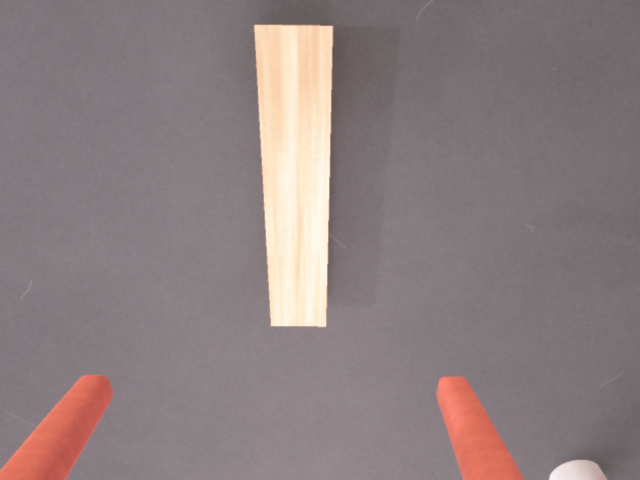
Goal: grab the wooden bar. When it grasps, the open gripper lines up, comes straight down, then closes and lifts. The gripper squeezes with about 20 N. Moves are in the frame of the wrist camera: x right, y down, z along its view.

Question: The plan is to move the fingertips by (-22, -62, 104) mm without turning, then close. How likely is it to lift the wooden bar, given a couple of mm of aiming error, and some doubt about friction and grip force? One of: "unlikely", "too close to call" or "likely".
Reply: too close to call

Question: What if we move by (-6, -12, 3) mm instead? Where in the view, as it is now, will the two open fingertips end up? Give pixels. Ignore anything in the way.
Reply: (93, 329) and (410, 330)
